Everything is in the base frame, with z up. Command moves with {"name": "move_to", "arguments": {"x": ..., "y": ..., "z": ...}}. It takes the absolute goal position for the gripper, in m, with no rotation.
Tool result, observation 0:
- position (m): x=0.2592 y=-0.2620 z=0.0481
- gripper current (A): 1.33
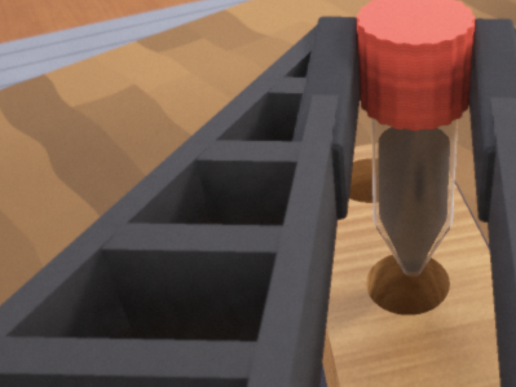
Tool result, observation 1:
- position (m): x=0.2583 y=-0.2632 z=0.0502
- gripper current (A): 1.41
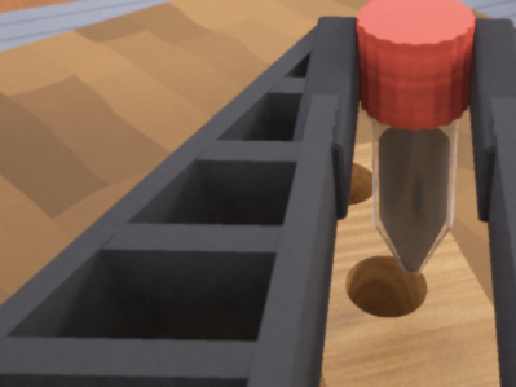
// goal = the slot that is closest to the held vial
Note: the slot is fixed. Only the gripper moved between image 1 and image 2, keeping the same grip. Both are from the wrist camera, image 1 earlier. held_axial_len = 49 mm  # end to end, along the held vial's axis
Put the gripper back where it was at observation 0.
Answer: {"name": "move_to", "arguments": {"x": 0.2592, "y": -0.2620, "z": 0.0481}}

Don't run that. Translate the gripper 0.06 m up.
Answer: {"name": "move_to", "arguments": {"x": 0.2583, "y": -0.2632, "z": 0.1102}}
